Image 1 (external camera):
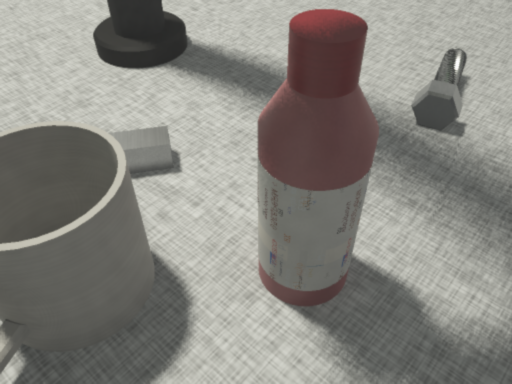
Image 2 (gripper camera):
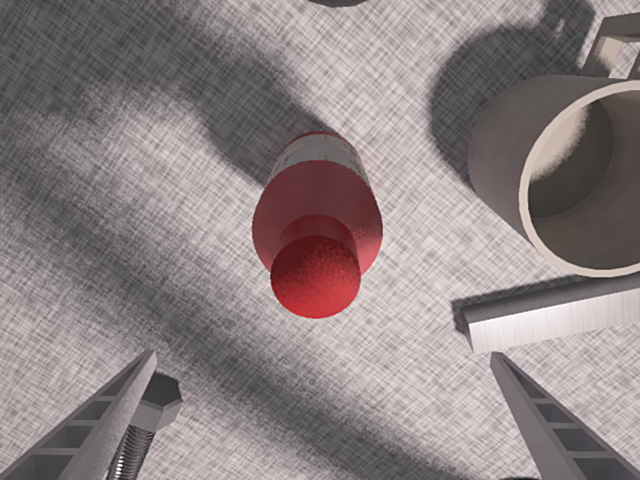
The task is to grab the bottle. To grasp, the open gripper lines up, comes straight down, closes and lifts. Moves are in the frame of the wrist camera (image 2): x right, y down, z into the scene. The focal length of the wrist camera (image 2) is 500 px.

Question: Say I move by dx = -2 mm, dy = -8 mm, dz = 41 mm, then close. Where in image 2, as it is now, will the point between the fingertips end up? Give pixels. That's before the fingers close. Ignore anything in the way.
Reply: (317, 311)

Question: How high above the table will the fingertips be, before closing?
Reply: 118 mm

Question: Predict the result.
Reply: The fingers miss it, and close on air.

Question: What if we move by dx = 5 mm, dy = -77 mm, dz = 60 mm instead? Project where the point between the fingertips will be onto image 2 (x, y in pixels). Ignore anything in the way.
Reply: (333, 137)

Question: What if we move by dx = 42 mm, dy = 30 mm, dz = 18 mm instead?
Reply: (449, 434)

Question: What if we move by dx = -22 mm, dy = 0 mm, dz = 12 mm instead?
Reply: (252, 348)
